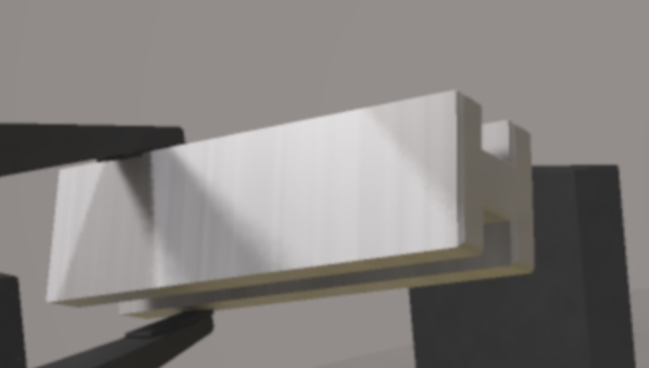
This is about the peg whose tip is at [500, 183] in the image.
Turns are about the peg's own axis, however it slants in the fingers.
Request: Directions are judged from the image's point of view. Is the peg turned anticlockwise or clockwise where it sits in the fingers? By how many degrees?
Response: 22° clockwise

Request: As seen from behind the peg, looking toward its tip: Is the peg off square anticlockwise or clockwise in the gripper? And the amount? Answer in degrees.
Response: 22° anticlockwise

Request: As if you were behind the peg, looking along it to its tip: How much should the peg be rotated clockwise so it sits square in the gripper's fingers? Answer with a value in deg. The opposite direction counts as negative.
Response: +22
